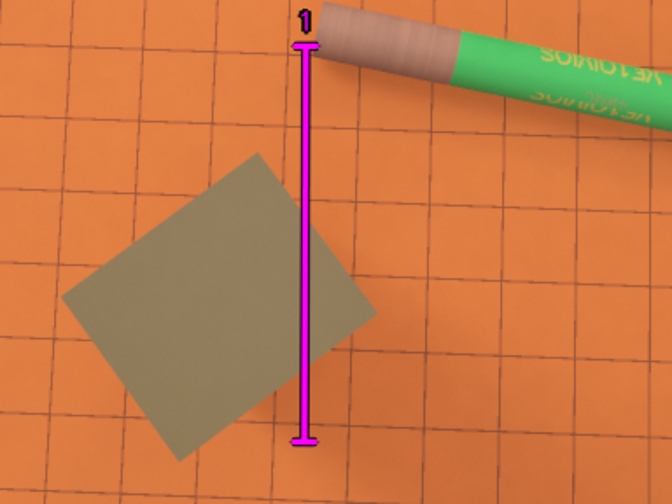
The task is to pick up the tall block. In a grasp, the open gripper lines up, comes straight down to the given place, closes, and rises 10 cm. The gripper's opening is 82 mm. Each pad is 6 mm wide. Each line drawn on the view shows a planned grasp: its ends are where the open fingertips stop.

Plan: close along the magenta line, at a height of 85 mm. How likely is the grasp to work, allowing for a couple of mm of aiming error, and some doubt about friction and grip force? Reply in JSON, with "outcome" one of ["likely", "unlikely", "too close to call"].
{"outcome": "unlikely"}
